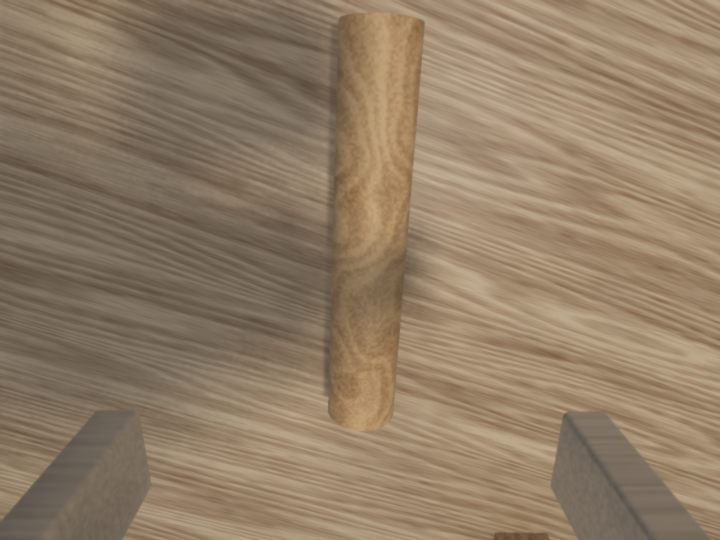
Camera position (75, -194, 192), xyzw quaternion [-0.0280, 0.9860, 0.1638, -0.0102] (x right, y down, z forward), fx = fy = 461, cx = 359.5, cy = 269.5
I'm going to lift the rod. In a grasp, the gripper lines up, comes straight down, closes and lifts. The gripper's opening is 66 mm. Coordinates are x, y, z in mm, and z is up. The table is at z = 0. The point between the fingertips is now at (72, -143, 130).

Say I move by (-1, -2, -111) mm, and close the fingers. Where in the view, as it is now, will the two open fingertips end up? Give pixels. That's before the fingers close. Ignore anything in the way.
(272, 245) and (441, 246)

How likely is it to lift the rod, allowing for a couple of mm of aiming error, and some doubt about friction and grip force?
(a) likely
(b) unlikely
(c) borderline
c

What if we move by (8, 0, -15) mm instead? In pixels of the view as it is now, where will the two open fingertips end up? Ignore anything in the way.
(141, 388) and (479, 389)

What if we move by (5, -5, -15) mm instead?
(154, 366) and (498, 367)
